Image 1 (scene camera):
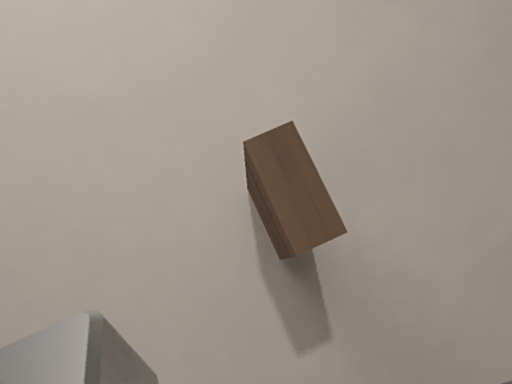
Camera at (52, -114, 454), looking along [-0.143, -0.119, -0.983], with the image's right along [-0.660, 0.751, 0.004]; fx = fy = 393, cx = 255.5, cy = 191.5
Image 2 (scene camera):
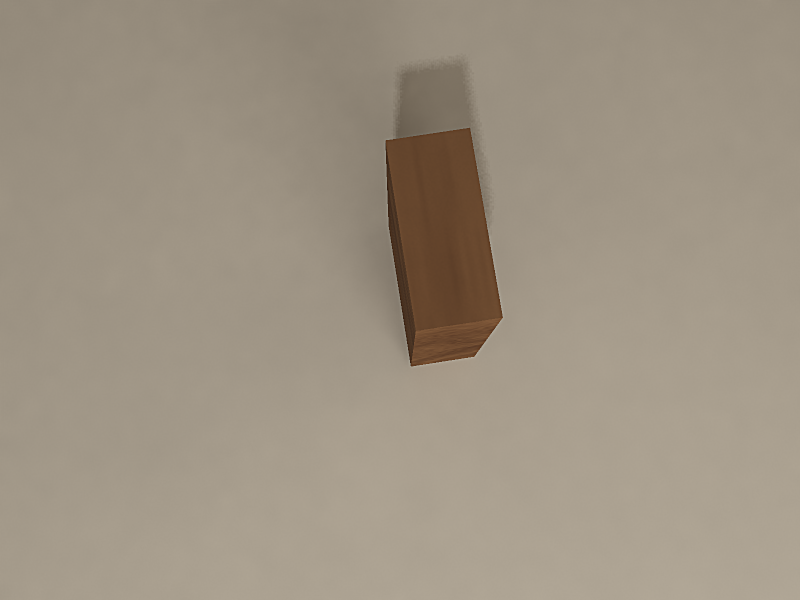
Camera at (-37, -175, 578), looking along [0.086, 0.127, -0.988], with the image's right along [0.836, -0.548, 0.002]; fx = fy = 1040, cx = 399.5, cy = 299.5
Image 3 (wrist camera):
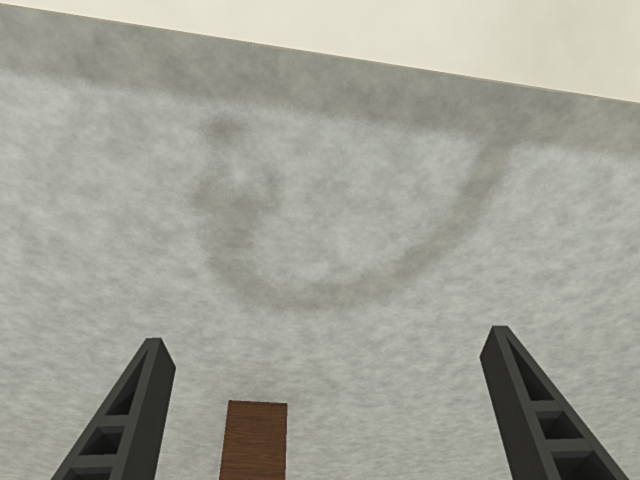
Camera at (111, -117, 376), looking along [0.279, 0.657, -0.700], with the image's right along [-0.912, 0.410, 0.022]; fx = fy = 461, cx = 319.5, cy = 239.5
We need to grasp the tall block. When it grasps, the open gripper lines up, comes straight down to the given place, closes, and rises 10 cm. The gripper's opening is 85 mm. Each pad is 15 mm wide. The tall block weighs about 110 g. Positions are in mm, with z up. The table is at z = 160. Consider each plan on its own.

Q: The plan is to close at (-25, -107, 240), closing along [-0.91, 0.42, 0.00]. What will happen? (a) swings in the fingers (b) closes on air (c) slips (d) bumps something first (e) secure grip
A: d

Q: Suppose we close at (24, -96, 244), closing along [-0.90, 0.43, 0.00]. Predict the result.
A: It's held firmly, and lifts cleanly.

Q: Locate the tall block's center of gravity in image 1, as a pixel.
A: (284, 205)

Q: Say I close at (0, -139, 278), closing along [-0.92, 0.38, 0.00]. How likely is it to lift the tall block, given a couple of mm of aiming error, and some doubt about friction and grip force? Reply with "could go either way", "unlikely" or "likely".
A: unlikely

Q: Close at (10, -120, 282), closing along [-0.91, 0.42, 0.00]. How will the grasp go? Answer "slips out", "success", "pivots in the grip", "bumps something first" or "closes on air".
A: closes on air

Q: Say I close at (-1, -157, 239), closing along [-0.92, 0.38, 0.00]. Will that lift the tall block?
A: Yes

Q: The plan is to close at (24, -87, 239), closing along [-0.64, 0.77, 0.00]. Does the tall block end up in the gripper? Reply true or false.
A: false

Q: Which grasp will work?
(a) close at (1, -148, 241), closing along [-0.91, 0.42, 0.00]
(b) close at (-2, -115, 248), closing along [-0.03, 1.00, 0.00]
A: (a)
